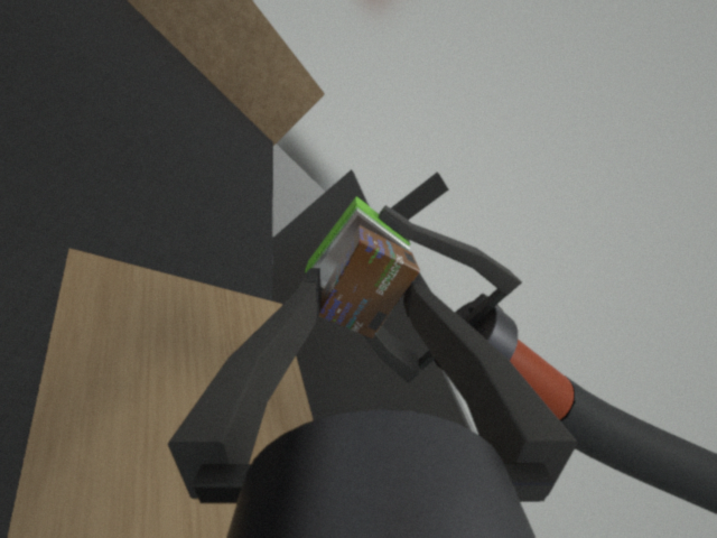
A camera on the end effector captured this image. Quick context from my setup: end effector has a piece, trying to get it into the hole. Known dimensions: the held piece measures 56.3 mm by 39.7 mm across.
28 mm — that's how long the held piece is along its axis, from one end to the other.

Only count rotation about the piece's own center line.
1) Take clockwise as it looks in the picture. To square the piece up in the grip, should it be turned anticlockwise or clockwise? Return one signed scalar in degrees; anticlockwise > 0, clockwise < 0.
27
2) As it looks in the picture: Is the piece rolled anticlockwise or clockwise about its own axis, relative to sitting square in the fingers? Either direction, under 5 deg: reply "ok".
clockwise
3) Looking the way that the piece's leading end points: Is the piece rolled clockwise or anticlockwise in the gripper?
clockwise
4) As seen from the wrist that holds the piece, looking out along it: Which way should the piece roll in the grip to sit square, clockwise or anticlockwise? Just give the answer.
anticlockwise
